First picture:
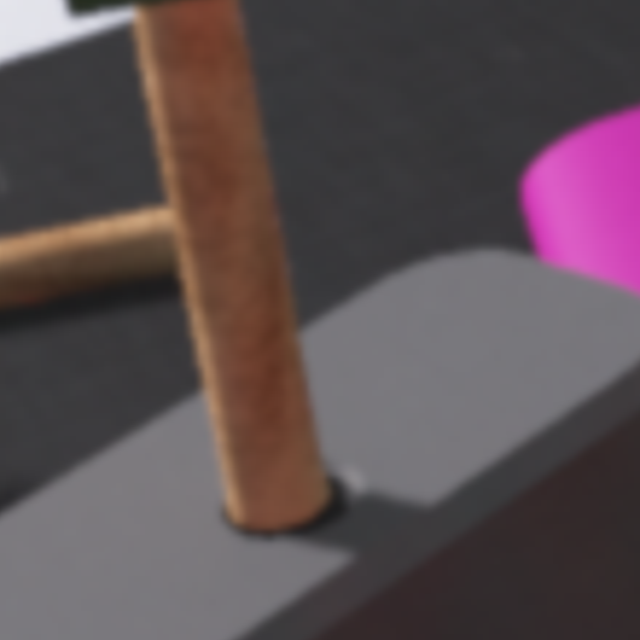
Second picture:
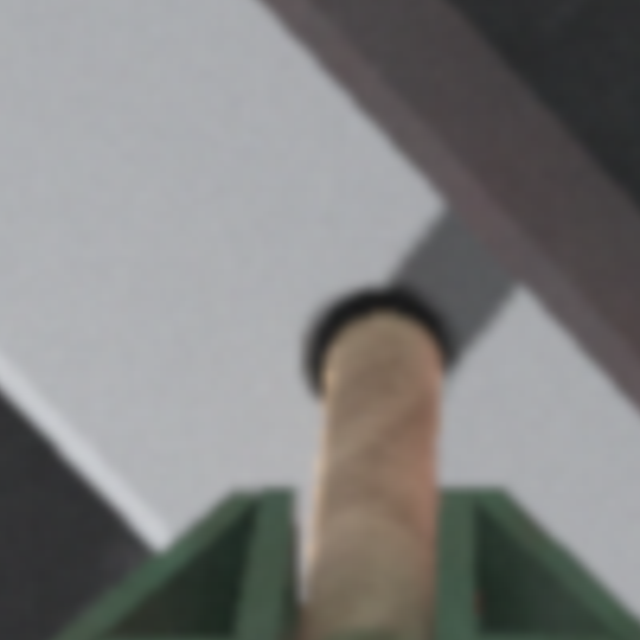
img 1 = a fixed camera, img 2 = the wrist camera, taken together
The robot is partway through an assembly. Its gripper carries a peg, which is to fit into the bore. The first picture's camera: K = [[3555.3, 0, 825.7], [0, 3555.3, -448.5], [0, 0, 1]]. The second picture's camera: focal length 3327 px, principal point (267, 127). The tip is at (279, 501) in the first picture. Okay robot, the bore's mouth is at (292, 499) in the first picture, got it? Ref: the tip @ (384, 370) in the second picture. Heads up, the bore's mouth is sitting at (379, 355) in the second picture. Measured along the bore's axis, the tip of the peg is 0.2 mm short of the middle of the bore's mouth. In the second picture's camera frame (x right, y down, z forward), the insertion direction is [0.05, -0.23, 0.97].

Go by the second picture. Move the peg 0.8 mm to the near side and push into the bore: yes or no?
Yes. It's already straight, so go ahead.
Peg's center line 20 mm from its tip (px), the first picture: (225, 218)
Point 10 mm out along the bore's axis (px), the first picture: (265, 359)
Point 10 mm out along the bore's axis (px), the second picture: (375, 411)
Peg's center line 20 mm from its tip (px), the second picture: (377, 489)
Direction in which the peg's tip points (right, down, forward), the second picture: [0.05, -0.23, 0.97]
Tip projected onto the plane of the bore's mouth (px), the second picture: (384, 369)
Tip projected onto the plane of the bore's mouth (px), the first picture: (279, 503)
